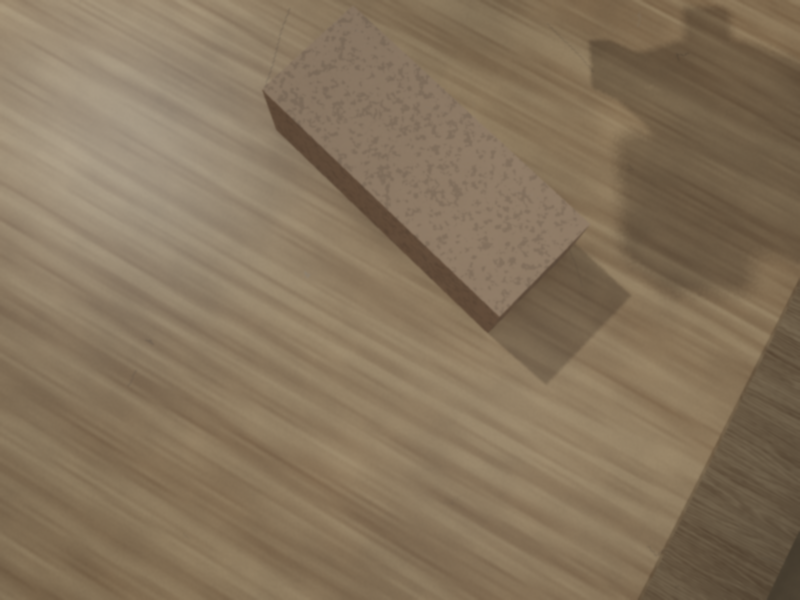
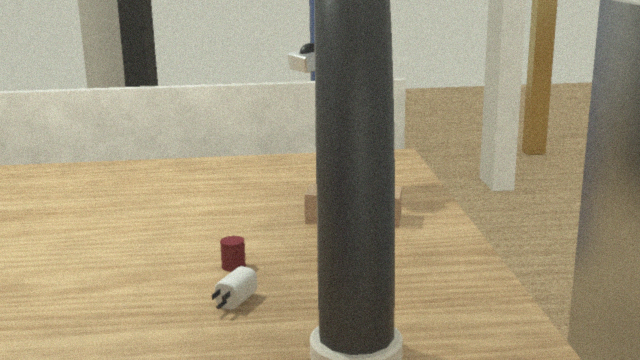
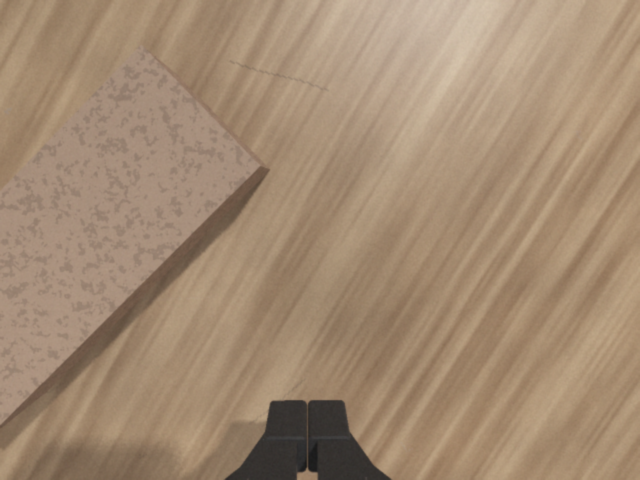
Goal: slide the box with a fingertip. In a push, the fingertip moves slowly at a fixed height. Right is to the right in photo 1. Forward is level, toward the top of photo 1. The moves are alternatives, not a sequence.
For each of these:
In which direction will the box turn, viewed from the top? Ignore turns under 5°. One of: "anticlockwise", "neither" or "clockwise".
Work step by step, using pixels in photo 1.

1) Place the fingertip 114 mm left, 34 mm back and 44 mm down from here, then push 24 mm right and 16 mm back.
Center of mass: [422, 173]
Path: [263, 70] to [317, 106]
The line of the push goes through the center of mass.
That leaves almost no lever to turn it.
Answer: neither

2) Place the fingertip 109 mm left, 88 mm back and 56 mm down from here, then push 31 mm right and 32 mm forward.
Center of mass: [422, 173]
Path: [273, 196] to [346, 128]
Looking along the push, its line passes 41 mm left of the center of mass.
Pushing on the left turns it clockwise.
Answer: clockwise
